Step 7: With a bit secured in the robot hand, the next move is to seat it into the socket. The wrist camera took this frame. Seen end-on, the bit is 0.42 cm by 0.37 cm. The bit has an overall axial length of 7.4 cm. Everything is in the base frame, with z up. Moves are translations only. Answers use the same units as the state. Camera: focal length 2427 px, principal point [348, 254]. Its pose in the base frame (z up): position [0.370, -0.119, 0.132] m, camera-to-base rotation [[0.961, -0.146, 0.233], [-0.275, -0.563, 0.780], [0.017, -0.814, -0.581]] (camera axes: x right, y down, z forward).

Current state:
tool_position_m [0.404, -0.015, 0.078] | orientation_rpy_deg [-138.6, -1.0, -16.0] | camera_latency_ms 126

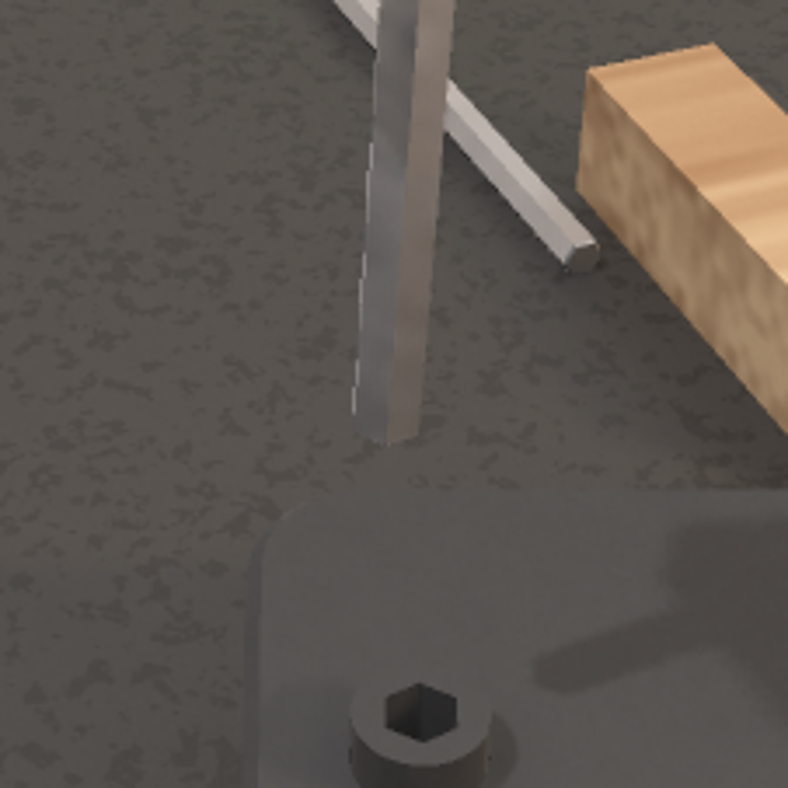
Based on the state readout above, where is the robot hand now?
[0.404, -0.015, 0.078]

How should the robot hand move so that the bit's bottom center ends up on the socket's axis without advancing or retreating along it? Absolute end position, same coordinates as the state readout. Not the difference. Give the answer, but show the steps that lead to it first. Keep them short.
Now at [0.404, -0.015, 0.078]
Move by [0.002, -0.003, 0.000]
x: 0.404 + 0.002 = 0.406
y: -0.015 - 0.003 = -0.018
z: 0.078 + 0.000 = 0.078
Final answer: [0.406, -0.018, 0.078]

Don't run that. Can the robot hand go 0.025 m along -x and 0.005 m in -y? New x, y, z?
[0.379, -0.020, 0.078]
